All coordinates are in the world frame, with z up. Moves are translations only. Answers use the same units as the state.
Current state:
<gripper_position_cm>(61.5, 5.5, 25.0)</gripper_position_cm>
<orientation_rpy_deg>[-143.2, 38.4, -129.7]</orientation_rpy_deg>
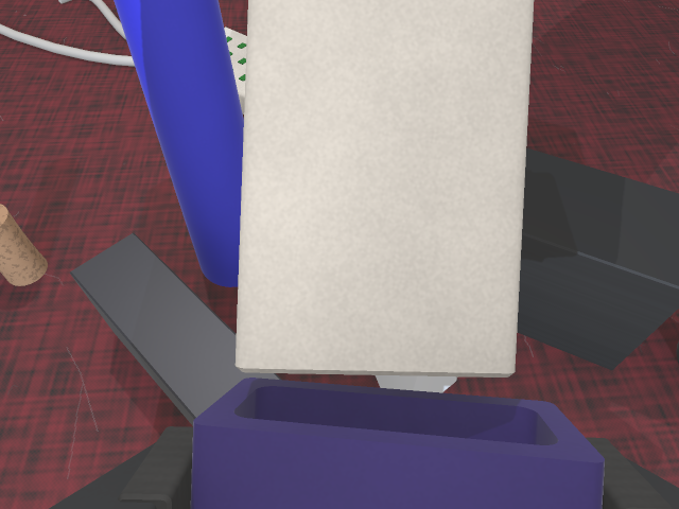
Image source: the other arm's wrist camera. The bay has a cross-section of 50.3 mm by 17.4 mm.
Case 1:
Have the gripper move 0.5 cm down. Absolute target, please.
(61.5, 5.5, 24.5)
